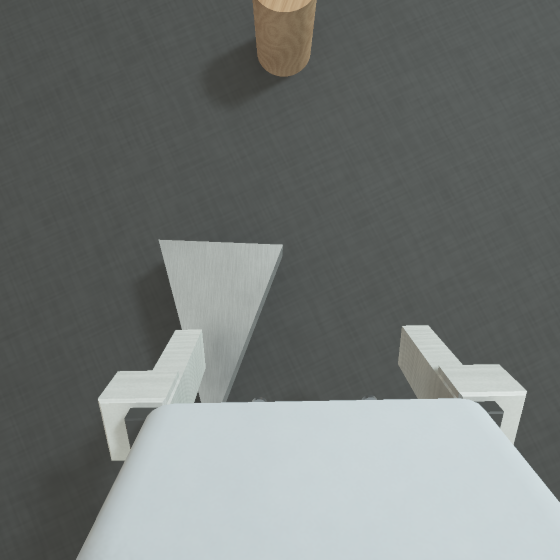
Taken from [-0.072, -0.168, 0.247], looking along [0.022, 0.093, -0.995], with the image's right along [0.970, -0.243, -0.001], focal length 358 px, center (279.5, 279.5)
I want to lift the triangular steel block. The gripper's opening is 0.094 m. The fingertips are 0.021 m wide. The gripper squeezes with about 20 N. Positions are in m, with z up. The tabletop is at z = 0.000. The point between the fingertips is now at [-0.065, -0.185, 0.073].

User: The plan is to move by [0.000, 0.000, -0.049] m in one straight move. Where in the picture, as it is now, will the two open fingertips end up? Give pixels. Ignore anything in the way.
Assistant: [221, 340] and [373, 338]

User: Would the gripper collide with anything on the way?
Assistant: Yes.
